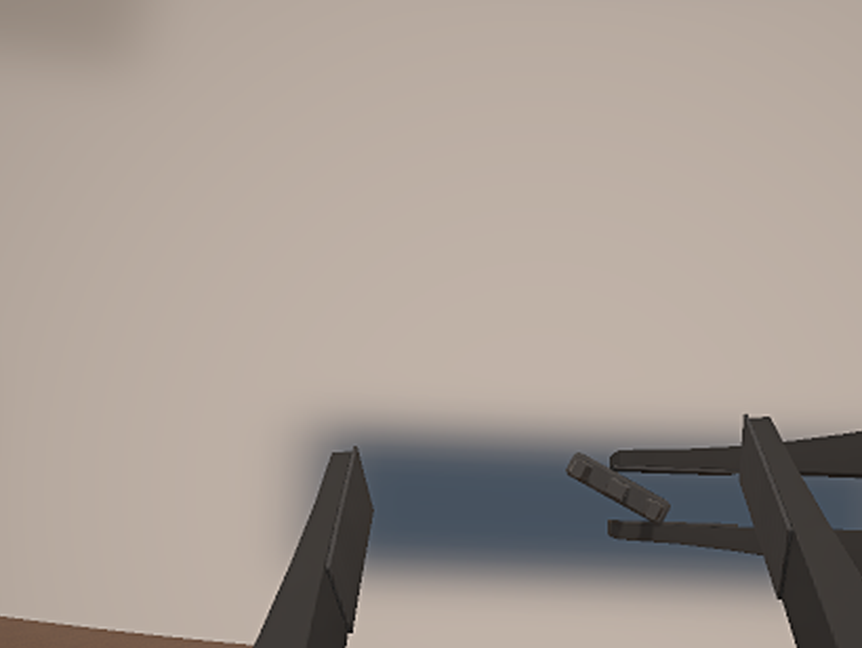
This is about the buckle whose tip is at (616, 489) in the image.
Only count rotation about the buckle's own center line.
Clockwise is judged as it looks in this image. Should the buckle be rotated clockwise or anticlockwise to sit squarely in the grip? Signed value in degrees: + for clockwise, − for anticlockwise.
-27
